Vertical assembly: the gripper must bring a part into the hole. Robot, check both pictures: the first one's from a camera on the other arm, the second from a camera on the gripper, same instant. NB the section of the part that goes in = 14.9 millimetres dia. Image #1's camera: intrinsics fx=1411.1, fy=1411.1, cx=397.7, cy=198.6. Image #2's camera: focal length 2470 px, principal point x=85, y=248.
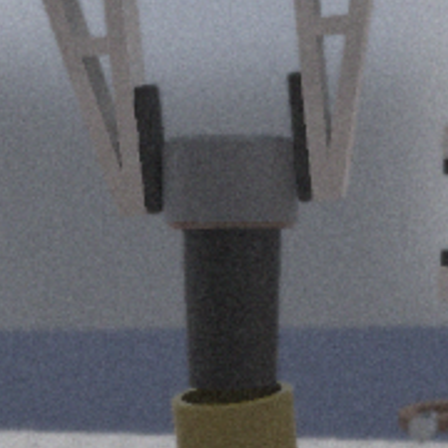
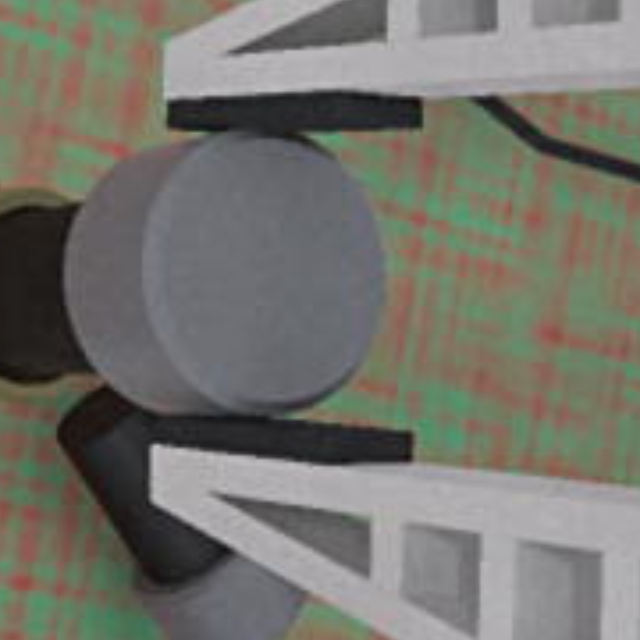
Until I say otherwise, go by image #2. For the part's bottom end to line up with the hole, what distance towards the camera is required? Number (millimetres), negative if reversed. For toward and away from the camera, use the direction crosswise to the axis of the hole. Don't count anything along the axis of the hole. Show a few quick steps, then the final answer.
Image #2: tip at x=39, y=293, hole at x=33, y=295
Image #1: tip at x=232, y=384, hole at x=231, y=392
Let g be the gap along the axis, d the offset away from image #2's camera, and s the offset downward in image #2
s ≈ -0.2 mm
In image #2 it looks 0.4 mm out along the axis: 0.55 g + 0.83 d = 0.4
In image #1 it looks 1.1 mm out along the axis: 0.98 g - 0.2 d + 0.04 s = 1.1
Solving: g = 1.1 mm, d = -0.2 mm
Final answer: -0.2

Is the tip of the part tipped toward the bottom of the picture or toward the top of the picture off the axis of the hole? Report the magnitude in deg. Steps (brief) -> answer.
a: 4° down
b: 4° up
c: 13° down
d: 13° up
Tip at x=39, y=293
30 mm back along its center line: x=219, y=275
If it were straight, that would be at x=260, y=303
The difference has a component of 25.8 px toward the top of the picture
At about 13.37 px/mm, that's 25.8 / 13.37 = 1.9 mm
Its back end leans asin(1.9 / 30) = 4° that way, so its tip points toward the bottom of the picture
Final answer: a

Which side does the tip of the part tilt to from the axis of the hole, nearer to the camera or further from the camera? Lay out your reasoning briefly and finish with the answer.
If it were straight, the part would be seen about 34° from end-on
It's seen about 27° from end-on
Its back end leans 34 - 27 = 7° nearer to the camera, so its tip points further from the camera
Final answer: Further
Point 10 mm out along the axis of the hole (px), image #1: x=225, y=328
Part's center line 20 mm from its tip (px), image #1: x=232, y=254
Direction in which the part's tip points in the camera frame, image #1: [0.01, 1.00, -0.03]
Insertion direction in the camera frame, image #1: [0.08, 0.99, 0.08]
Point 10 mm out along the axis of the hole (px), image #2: x=101, y=298
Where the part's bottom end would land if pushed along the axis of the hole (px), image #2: x=31, y=292
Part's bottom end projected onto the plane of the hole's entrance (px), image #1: x=233, y=392
